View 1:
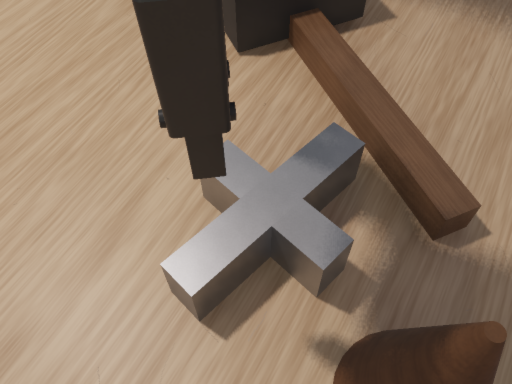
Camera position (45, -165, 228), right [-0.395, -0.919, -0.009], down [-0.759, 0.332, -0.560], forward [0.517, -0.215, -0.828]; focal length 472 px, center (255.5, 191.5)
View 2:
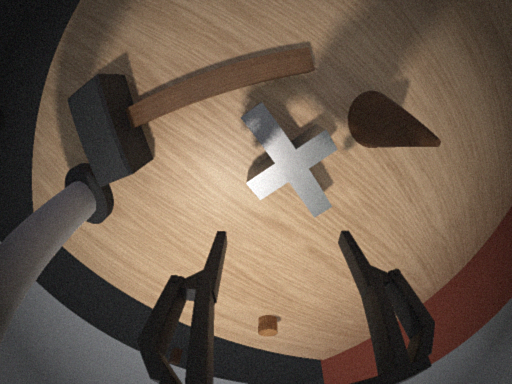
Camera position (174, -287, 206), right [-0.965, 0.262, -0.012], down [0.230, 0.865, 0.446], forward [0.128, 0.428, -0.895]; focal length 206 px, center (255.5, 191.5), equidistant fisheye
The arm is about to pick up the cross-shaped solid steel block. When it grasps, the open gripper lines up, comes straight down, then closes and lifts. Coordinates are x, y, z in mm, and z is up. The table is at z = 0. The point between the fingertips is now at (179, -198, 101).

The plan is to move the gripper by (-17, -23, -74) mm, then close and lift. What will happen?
It's held firmly, and lifts cleanly.

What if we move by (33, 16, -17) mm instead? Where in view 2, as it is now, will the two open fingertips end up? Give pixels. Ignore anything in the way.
(198, 246) and (293, 248)

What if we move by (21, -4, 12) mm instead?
(192, 249) and (313, 251)

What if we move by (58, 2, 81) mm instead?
(113, 345) and (257, 373)
